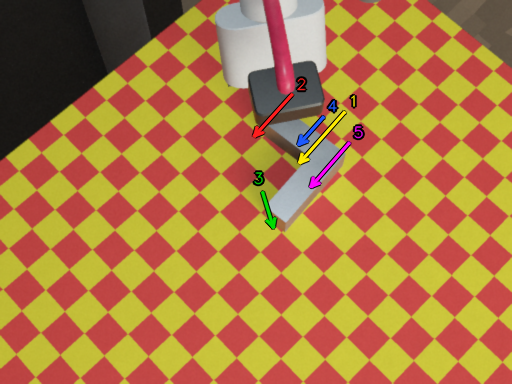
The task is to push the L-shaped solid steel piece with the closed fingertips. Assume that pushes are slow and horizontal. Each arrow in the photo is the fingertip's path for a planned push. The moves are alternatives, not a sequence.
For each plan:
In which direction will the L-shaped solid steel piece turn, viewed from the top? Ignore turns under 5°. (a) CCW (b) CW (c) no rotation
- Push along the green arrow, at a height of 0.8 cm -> a
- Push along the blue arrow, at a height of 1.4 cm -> a
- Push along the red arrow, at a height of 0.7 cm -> a
